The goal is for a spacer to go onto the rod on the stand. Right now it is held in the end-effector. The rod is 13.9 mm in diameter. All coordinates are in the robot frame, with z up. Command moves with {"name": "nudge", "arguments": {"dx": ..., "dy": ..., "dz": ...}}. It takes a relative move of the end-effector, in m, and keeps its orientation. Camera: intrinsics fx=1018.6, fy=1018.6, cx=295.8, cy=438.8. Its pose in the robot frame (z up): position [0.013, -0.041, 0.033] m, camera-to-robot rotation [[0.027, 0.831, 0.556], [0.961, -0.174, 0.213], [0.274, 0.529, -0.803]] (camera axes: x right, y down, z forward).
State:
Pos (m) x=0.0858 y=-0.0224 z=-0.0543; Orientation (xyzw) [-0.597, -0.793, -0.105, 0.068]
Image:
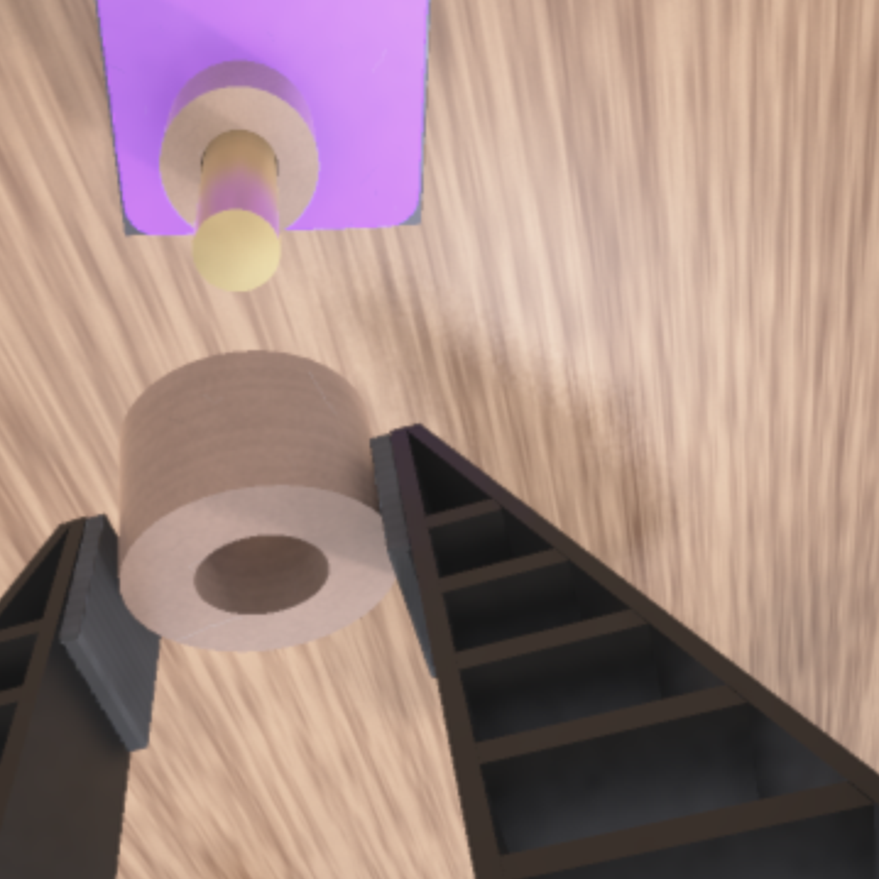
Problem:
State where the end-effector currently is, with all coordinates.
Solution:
x=0.0858 y=-0.0224 z=-0.0543
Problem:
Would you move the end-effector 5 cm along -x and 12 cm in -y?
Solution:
{"name": "nudge", "arguments": {"dx": -0.0500, "dy": -0.1200, "dz": 0.0000}}
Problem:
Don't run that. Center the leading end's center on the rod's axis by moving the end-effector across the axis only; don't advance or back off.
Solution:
{"name": "nudge", "arguments": {"dx": -0.0041, "dy": -0.0016, "dz": -0.0004}}
